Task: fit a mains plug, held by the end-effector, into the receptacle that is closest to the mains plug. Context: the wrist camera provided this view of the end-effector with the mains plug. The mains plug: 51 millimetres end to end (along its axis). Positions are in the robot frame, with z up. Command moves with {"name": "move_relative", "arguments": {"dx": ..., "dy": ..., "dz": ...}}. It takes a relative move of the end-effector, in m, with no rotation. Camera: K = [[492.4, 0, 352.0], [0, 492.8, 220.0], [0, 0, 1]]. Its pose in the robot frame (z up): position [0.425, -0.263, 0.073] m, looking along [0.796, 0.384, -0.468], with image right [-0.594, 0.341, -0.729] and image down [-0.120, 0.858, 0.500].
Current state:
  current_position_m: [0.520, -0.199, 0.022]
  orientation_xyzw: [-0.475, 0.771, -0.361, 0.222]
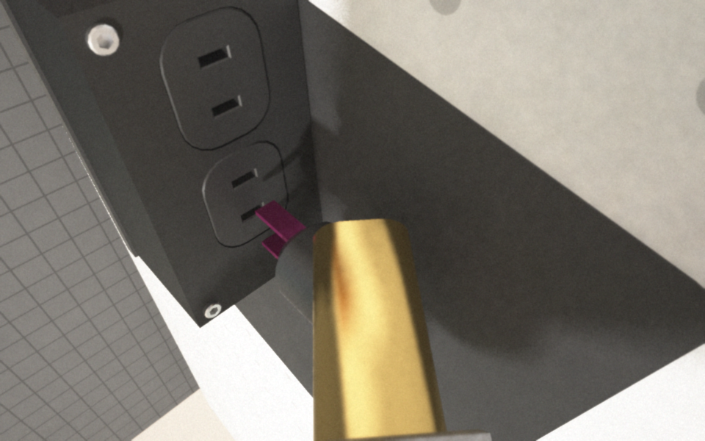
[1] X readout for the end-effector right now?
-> 0.520 m
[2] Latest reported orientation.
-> [-0.475, 0.771, -0.361, 0.222]
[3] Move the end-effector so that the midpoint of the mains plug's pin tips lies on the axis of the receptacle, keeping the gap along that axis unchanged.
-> {"name": "move_relative", "arguments": {"dx": -0.003, "dy": -0.005, "dz": 0.000}}
